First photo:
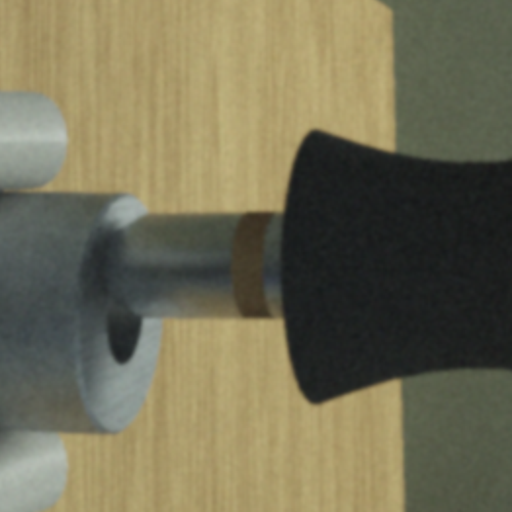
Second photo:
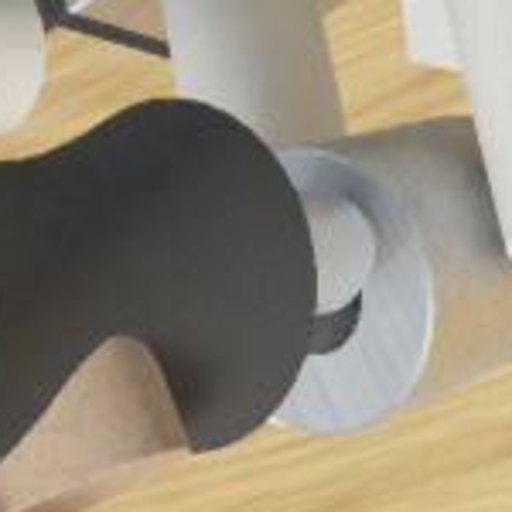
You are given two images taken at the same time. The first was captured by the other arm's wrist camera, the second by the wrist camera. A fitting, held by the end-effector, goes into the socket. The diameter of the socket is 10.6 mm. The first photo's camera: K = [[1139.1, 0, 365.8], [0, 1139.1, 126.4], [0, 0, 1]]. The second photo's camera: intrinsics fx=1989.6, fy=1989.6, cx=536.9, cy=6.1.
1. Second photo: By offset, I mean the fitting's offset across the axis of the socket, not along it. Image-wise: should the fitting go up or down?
Down
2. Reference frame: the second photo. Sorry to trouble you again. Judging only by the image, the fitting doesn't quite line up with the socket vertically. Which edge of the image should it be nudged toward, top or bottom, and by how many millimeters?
Bottom, 3 mm
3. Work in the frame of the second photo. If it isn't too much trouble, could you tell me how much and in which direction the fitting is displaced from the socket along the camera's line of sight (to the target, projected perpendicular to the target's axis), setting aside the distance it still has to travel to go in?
4 mm toward the camera
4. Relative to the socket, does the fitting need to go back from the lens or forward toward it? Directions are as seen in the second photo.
Back from the lens, 4 mm.
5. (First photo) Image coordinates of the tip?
(122, 265)
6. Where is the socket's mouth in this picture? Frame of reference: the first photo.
(125, 311)
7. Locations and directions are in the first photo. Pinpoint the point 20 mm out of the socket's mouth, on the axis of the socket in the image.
(319, 316)
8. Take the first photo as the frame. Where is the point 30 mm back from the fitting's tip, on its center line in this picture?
(420, 264)
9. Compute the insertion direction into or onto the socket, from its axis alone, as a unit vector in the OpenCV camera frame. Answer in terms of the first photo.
[-0.99, 0.00, 0.15]
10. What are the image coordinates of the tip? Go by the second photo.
(337, 245)
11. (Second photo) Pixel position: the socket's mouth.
(309, 292)
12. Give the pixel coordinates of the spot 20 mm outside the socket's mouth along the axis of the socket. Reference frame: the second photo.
(149, 344)
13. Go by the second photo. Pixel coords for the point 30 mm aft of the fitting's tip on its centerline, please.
(80, 291)
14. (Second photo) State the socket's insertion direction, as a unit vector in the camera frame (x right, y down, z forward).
[0.50, -0.07, 0.86]
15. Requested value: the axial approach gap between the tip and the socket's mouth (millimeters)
0 mm
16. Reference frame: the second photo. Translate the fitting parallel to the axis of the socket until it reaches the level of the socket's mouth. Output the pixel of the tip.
(340, 245)
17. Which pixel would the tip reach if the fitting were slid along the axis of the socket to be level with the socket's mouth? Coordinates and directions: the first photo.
(118, 265)
